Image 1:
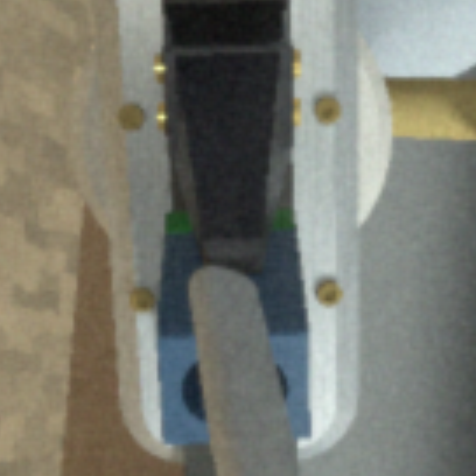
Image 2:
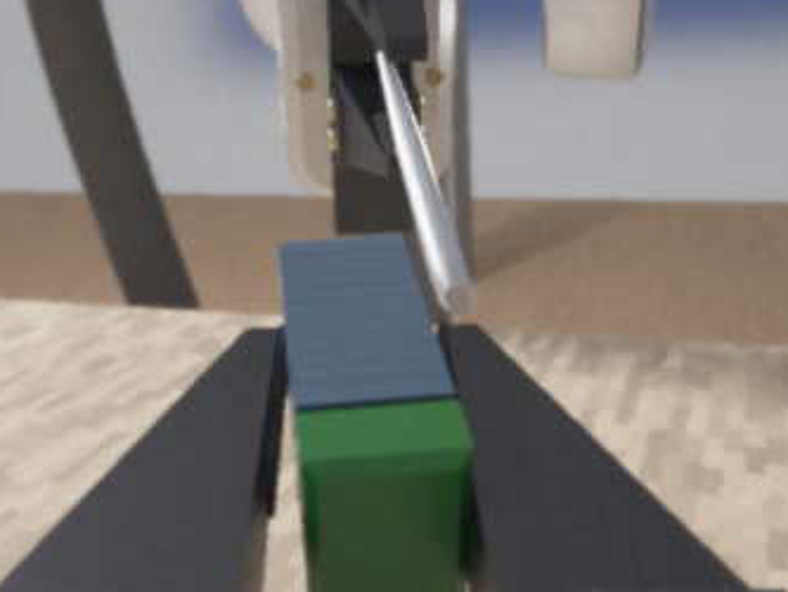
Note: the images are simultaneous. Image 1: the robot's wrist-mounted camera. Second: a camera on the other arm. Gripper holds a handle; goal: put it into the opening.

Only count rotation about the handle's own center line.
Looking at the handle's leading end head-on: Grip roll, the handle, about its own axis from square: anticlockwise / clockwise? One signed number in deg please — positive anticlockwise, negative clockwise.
+19.1

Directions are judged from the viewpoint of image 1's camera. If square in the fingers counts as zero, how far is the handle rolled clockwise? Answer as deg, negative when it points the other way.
+19.1

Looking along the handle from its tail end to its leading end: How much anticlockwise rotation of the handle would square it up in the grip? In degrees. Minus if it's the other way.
+19.1
